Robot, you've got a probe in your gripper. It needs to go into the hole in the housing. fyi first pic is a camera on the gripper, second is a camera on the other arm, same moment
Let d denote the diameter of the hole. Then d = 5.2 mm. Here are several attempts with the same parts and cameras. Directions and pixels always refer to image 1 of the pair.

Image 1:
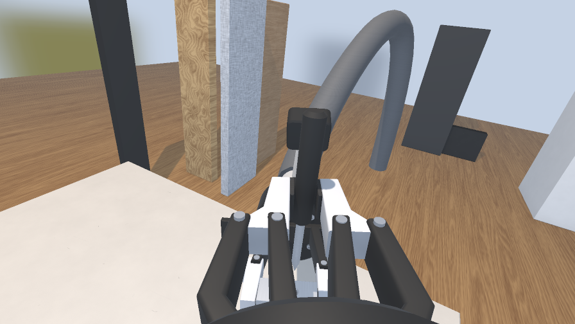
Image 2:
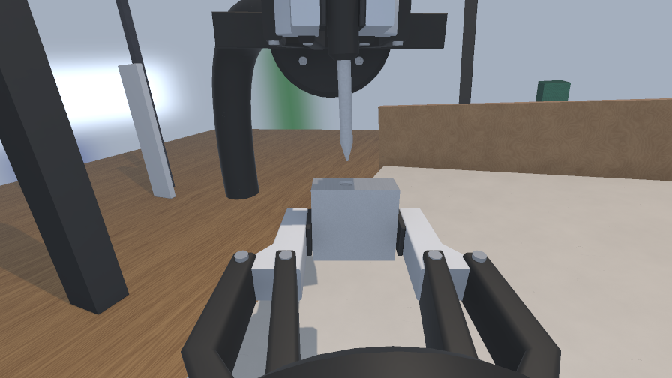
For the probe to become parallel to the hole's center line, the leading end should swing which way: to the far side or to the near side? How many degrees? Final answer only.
0°

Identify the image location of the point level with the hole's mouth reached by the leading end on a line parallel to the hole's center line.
[293, 283]

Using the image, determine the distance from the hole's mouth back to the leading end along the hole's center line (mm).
11.6 mm

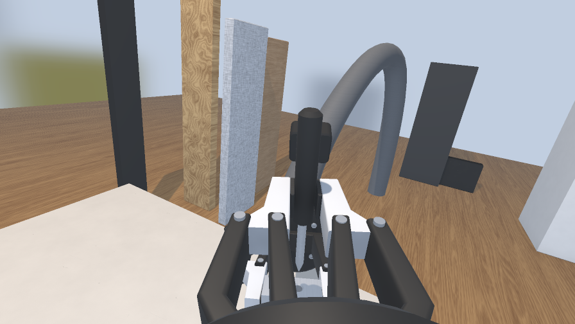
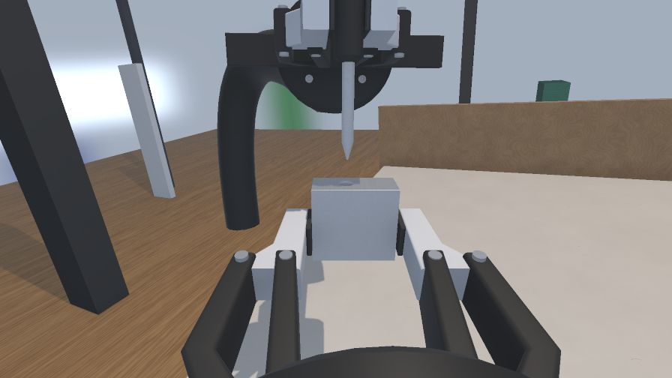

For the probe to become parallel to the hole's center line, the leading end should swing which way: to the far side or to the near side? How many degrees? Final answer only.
near side, 7°

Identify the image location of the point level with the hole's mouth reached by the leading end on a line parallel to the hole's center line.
[297, 285]

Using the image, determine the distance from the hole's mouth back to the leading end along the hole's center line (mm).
11.1 mm
